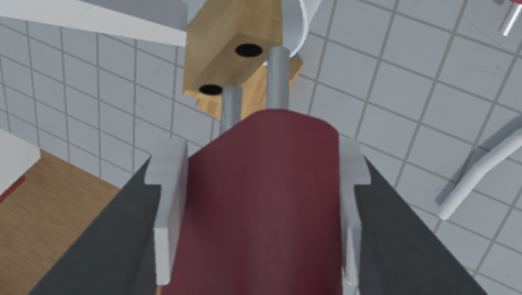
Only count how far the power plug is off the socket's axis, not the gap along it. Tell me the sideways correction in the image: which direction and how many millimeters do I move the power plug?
Left, 5.3 mm

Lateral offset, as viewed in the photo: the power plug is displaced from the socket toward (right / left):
Right

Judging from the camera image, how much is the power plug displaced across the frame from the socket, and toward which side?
5.3 mm toward the right

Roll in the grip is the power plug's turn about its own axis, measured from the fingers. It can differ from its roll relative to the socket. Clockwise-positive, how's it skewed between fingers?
+30°

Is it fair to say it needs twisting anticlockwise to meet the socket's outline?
Yes

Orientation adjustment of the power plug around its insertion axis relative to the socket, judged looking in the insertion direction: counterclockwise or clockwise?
counterclockwise

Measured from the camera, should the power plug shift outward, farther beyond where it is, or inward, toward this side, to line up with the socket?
Outward

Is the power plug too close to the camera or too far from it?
Too close

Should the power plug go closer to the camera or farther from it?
Farther

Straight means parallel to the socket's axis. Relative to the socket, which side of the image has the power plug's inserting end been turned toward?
Right

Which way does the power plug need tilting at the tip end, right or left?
Left

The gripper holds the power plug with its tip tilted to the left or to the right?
The tip is tilted to the right.
